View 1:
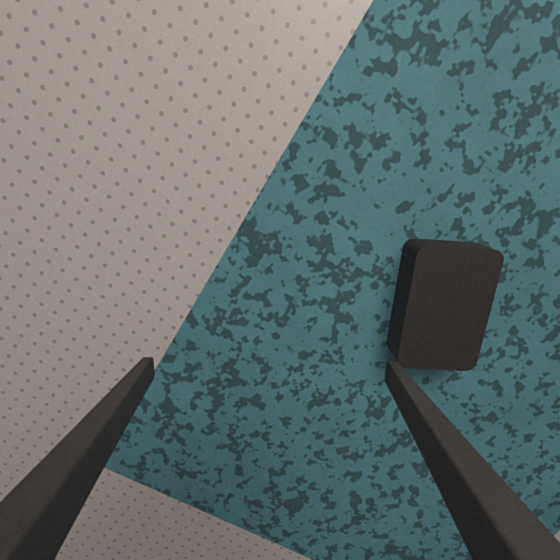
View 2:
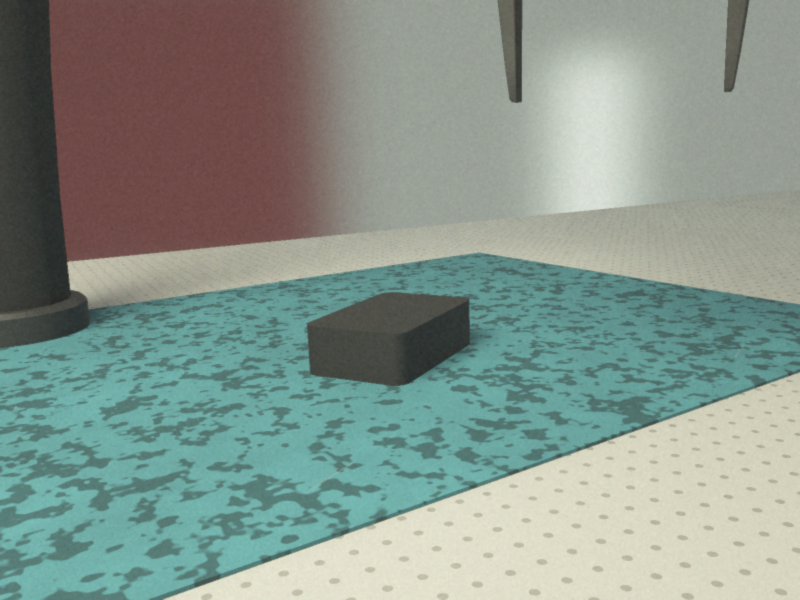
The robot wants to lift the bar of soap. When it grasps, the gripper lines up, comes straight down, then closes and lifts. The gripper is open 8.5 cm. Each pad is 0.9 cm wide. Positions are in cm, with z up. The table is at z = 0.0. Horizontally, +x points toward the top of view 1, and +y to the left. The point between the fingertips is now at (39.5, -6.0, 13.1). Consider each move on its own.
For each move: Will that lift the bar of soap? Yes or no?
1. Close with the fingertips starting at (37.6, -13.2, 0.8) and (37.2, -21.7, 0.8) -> Yes
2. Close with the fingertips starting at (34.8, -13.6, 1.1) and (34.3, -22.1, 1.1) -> Yes
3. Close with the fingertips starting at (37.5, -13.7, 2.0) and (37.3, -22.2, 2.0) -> Yes
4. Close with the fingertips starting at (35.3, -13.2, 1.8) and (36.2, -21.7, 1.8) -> Yes
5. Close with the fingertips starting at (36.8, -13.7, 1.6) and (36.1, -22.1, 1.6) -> Yes
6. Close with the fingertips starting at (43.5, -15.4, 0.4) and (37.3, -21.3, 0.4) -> No
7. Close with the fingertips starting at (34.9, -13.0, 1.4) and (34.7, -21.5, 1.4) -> Yes
